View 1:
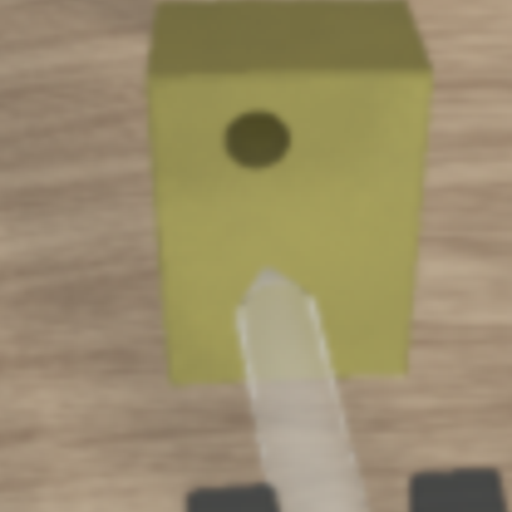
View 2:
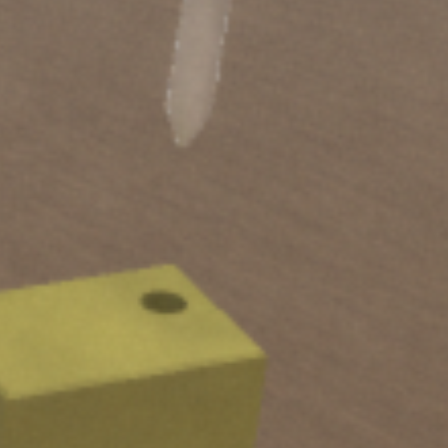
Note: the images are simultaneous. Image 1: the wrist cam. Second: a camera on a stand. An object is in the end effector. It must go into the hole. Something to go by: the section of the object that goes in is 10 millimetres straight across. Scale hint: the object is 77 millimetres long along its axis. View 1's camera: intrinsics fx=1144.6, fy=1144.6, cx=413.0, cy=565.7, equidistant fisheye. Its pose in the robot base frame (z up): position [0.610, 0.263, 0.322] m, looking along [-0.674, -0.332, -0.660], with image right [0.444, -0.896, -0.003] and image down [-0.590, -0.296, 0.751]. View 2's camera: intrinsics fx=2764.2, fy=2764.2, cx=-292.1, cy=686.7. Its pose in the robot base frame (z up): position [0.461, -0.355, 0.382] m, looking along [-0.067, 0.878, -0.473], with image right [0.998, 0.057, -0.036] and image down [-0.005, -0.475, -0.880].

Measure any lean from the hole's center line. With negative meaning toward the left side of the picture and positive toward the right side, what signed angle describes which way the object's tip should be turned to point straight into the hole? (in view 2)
+3°
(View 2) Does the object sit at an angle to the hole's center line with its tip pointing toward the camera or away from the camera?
Away
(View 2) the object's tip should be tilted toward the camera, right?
yes
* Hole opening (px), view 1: [257, 140]
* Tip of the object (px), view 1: [268, 276]
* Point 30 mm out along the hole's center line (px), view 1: [263, 238]
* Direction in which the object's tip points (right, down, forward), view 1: [-0.21, -0.74, 0.64]
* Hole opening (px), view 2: [163, 302]
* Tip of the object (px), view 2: [182, 144]
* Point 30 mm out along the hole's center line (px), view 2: [177, 182]
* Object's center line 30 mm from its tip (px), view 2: [203, 19]
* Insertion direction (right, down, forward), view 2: [-0.01, 0.81, 0.59]
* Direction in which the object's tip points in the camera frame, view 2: [-0.04, 0.76, 0.64]
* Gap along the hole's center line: 39.2 mm
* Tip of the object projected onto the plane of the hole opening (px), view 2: [163, 303]
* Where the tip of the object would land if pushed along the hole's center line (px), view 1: [259, 141]
